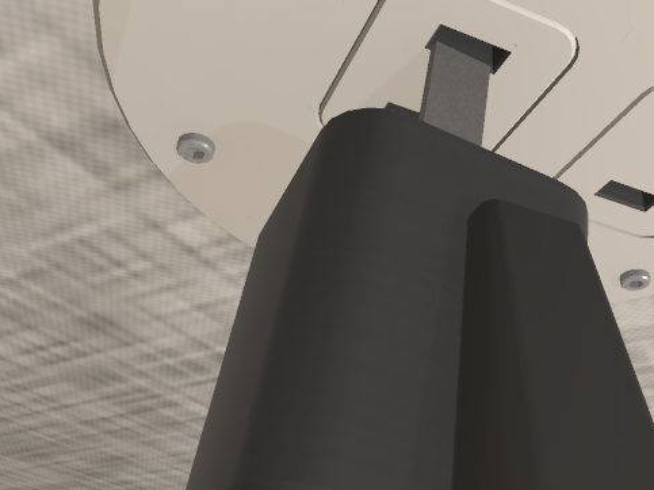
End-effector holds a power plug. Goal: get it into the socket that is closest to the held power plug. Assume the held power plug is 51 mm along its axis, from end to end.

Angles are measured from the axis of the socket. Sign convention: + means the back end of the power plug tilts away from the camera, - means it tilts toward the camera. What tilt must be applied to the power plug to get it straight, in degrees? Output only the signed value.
+2
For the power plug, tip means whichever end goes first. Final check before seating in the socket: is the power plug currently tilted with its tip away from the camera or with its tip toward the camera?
It is tilted with its tip 2° away from the camera.
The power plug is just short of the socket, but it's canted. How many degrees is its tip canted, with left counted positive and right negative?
-6°
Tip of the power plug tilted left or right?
Right
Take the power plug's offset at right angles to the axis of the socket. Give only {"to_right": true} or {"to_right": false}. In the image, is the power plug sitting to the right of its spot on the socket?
{"to_right": false}
